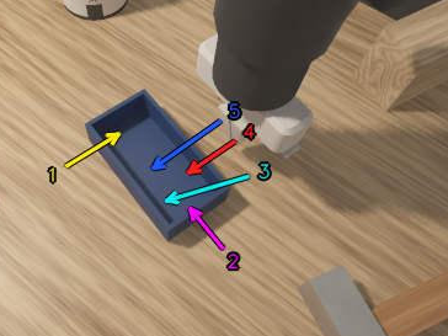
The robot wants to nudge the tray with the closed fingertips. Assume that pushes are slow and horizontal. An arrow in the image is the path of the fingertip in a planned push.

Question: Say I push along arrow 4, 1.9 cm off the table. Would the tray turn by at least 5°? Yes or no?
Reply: Yes
